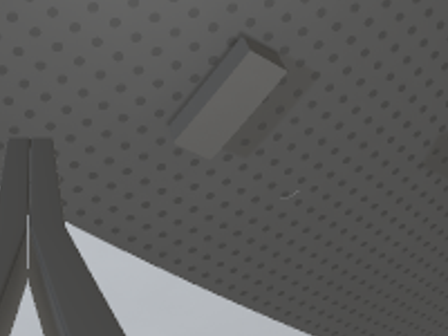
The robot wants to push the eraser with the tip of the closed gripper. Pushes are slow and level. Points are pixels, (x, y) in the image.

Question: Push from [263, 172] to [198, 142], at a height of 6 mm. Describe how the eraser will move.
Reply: It slides, and turns clockwise by about 30° (seen from above).

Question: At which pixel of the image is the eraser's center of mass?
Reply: [226, 100]

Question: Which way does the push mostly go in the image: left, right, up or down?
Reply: left
